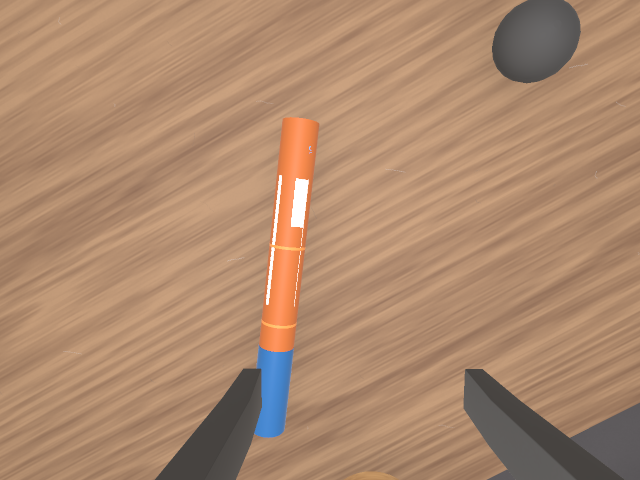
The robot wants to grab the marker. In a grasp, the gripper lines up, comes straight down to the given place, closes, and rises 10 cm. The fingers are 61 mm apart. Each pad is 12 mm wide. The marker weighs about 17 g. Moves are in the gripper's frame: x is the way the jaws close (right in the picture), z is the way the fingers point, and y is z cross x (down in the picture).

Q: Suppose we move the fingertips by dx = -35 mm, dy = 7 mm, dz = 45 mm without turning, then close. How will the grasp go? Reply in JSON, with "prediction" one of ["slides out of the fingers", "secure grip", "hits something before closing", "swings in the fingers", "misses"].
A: {"prediction": "misses"}

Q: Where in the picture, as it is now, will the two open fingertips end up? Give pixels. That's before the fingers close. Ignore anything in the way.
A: [195, 351] and [340, 351]

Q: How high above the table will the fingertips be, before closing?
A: 22 mm

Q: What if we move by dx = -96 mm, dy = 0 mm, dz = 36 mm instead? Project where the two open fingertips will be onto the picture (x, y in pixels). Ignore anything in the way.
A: [35, 342] and [188, 343]

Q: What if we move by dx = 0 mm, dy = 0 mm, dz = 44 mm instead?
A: [278, 336] and [424, 336]

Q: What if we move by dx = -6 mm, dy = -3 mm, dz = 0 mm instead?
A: [241, 377] and [444, 378]

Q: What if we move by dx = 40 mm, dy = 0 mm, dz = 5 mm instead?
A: [392, 381] and [588, 381]
